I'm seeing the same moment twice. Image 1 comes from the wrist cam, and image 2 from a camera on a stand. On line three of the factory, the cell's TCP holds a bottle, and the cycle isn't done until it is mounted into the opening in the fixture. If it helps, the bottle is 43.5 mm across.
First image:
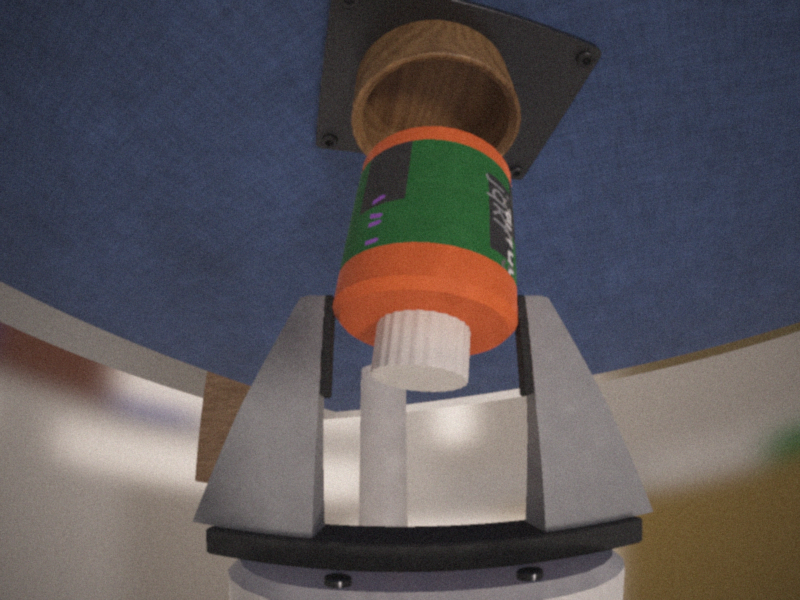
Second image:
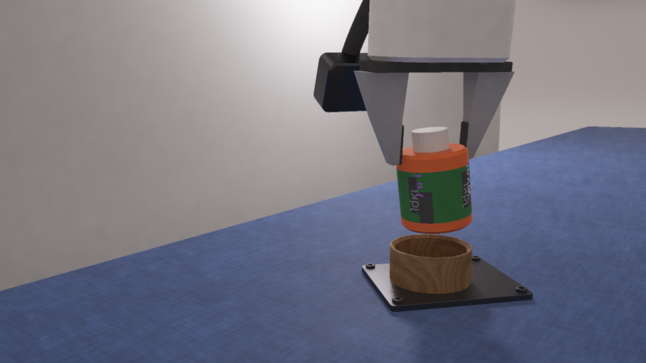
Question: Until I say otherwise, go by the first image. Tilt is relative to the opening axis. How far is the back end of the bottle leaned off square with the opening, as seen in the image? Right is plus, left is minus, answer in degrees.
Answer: -6°
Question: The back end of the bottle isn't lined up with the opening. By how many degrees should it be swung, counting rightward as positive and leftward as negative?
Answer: +6°
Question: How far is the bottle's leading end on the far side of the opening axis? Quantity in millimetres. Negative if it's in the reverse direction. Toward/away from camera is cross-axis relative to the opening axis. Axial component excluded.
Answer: 7.0
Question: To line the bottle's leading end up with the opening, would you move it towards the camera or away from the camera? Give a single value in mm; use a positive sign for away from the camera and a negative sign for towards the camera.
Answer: -7.0
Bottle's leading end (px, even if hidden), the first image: (436, 179)
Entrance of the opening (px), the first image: (437, 126)
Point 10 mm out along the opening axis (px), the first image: (439, 147)
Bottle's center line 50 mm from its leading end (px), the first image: (422, 339)
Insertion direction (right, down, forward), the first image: [0.00, -0.90, 0.45]
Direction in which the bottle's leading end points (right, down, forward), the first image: [0.11, -0.89, 0.44]
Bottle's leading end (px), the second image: (436, 223)
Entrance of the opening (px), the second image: (430, 245)
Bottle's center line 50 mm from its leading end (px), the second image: (430, 145)
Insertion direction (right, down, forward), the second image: [0.01, 0.99, 0.17]
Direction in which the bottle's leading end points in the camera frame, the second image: [0.12, 0.97, 0.21]
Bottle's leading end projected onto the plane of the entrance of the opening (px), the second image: (435, 248)
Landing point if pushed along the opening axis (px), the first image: (433, 143)
